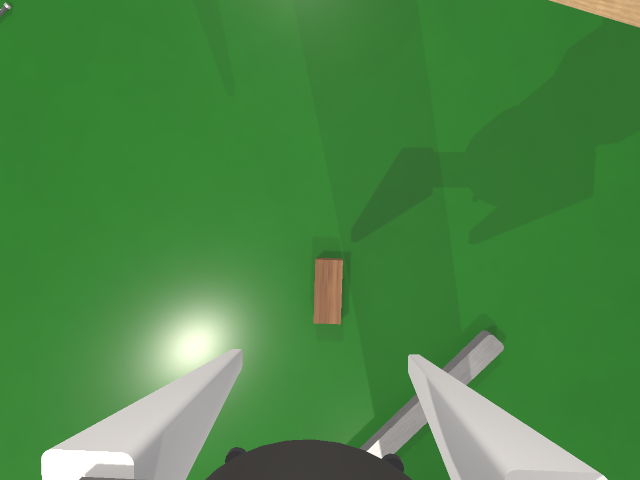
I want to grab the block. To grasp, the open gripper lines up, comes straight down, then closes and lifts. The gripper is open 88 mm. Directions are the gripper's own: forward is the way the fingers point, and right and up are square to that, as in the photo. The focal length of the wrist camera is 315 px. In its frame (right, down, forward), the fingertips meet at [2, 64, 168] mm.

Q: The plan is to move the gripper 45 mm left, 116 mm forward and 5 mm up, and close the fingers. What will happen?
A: A finger hits the block on the way in.
